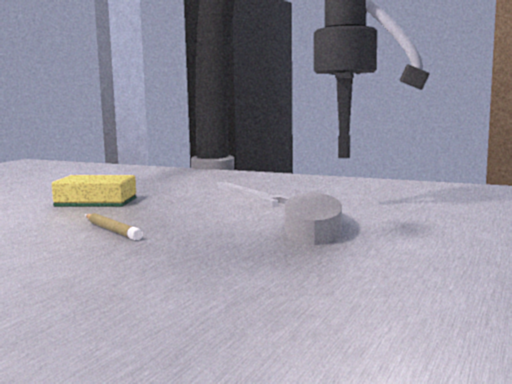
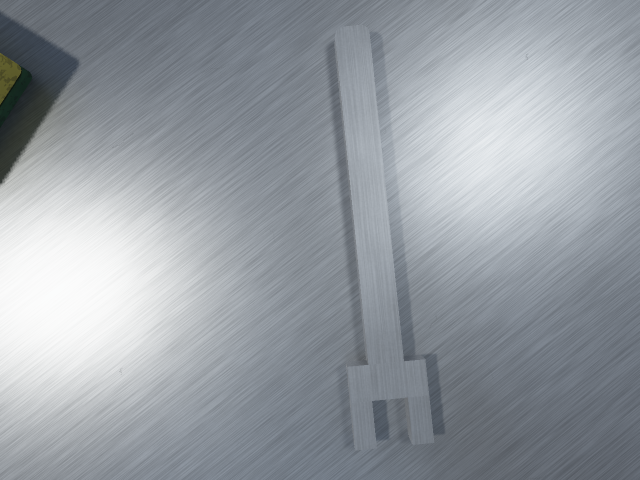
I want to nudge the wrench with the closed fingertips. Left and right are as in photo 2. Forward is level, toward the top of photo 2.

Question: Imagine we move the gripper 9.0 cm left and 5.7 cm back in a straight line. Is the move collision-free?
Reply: Yes
